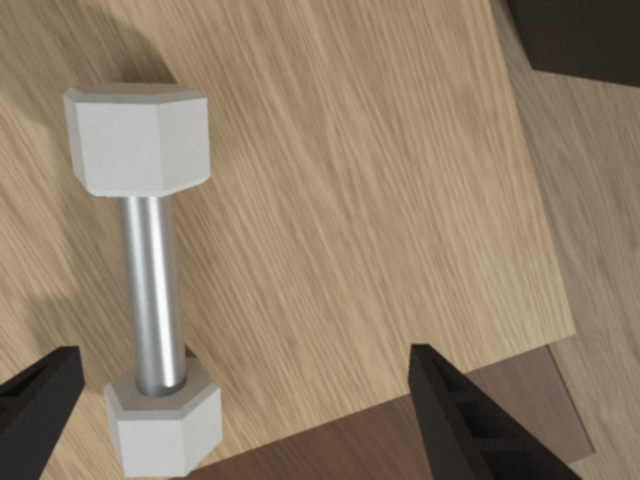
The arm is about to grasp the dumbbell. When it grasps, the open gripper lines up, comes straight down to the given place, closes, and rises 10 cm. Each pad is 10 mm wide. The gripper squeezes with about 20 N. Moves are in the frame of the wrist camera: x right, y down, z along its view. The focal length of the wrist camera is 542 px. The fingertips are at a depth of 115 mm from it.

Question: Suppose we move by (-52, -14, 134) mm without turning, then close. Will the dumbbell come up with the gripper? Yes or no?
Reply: Yes
